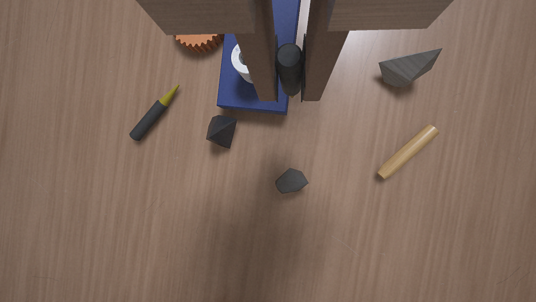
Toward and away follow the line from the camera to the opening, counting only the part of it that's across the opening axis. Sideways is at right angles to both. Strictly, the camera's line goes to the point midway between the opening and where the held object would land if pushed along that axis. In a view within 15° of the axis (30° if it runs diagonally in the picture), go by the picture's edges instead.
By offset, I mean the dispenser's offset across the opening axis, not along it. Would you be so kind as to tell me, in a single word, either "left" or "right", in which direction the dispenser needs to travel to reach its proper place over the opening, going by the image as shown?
left
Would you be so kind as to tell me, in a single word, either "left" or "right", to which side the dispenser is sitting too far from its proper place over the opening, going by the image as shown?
right
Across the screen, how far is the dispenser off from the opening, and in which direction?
15 mm to the right
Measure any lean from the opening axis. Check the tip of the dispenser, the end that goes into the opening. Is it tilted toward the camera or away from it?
Toward the camera
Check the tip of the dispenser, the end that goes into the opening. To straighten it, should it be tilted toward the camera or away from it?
Away from it
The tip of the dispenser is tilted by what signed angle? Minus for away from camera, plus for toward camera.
+2°
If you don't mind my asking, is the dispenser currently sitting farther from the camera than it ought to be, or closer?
closer
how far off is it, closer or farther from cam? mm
closer, 37 mm
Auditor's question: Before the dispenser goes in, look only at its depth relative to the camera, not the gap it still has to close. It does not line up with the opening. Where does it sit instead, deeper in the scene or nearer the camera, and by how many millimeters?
Nearer the camera, 37 mm
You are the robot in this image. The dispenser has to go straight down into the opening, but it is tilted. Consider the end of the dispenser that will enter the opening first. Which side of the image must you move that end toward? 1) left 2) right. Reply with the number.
2
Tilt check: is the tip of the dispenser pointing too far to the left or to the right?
left
